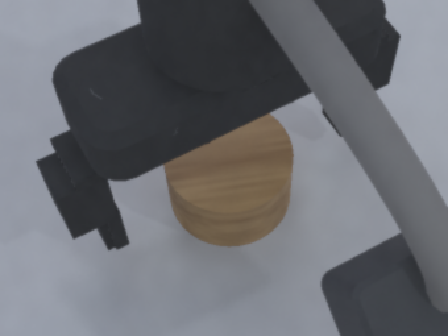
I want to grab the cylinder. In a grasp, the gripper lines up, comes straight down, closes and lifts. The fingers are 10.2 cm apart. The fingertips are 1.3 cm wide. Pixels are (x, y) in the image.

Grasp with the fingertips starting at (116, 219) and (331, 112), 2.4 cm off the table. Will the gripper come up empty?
No
